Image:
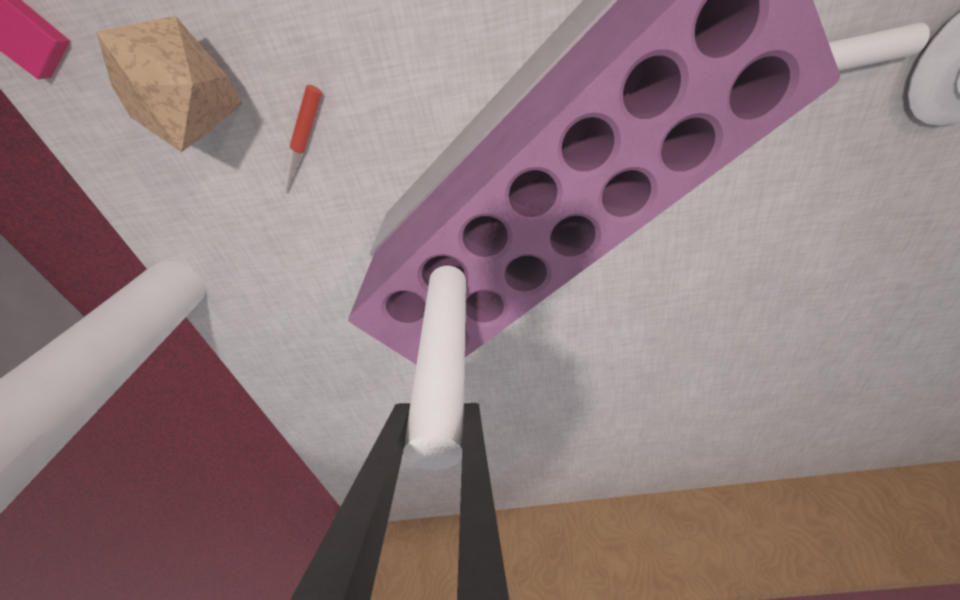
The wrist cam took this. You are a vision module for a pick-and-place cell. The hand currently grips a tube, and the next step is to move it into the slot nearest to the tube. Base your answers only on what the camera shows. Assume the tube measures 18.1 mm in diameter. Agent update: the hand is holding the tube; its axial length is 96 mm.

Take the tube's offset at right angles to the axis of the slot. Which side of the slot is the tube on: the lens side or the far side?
the far side
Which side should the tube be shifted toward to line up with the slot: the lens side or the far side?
the lens side
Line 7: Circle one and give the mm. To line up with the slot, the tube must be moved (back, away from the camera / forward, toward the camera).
Forward, toward the camera, 1 mm
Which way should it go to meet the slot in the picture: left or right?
Left
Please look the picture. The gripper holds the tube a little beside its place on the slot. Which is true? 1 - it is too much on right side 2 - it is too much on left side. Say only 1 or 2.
1
